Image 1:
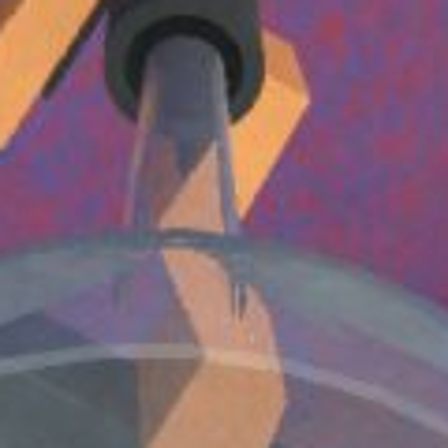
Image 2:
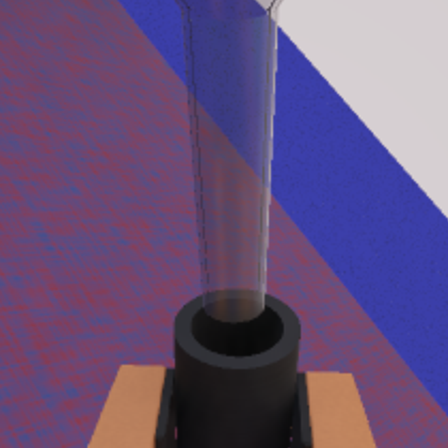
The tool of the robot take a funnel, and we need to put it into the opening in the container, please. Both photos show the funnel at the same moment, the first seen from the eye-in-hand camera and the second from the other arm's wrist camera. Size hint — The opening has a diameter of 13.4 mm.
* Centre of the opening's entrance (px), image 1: (183, 68)
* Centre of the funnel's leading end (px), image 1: (184, 72)
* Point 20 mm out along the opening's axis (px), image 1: (184, 168)
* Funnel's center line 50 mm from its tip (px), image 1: (177, 373)
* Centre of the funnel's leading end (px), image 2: (233, 304)
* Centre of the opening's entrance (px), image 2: (237, 326)
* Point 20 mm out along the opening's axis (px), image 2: (241, 203)
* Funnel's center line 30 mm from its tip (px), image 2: (231, 98)
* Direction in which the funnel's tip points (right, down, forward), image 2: [0.03, 0.82, 0.57]
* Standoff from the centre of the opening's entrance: 3.1 mm
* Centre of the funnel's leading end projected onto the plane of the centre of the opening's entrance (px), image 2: (233, 321)
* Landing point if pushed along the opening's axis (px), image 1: (184, 58)

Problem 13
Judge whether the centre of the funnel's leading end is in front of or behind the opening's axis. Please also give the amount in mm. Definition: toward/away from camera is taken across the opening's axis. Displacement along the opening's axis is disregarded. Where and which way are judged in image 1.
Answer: In front, 1.2 mm

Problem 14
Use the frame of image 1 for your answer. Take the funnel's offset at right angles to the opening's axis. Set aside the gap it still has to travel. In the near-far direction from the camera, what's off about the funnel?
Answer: It's too near the camera.

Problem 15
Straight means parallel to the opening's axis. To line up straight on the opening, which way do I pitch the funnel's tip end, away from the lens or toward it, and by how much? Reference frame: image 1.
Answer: Toward the lens, 2.6°

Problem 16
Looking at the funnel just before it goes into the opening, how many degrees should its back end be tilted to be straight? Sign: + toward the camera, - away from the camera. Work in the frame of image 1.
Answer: -2.6°

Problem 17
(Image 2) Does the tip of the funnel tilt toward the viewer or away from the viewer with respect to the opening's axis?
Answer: Toward
